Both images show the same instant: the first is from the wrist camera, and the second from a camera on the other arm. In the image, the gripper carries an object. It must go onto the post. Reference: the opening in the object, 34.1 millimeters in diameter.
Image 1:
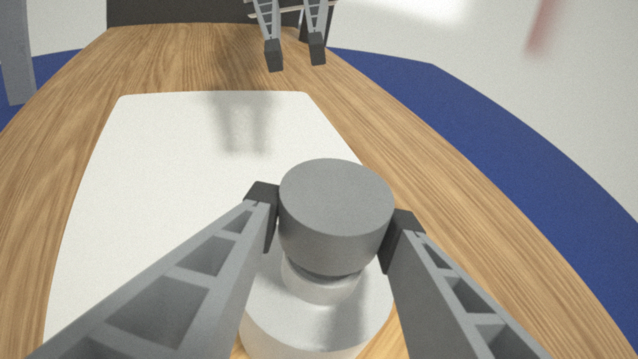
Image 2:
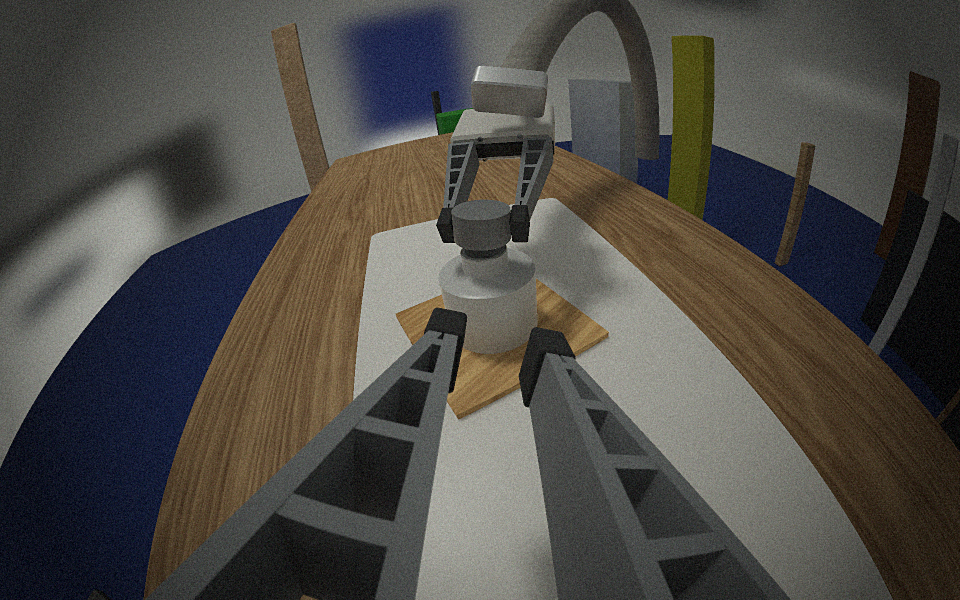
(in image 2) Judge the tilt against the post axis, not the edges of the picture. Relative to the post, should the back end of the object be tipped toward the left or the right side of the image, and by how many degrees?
Toward the left side, 5 degrees

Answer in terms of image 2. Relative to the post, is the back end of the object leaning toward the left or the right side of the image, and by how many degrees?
Toward the right side, 5 degrees
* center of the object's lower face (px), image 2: (482, 237)
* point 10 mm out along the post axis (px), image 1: (331, 235)
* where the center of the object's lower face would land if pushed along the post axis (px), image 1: (324, 249)
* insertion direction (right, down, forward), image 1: [-0.19, 0.78, 0.59]
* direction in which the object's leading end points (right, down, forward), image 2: [0.05, 0.82, 0.57]
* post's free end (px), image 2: (483, 248)
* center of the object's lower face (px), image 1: (329, 233)
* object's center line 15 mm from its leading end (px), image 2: (481, 216)
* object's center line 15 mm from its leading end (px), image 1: (335, 203)
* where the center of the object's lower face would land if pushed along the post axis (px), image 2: (484, 250)
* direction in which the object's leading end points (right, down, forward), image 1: [-0.11, 0.78, 0.62]
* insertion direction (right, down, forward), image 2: [0.13, 0.80, 0.58]
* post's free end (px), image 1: (326, 252)

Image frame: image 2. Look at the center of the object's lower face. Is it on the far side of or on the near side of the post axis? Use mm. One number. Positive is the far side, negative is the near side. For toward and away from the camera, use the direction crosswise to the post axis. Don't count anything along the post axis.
-2
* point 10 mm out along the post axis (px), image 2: (481, 235)
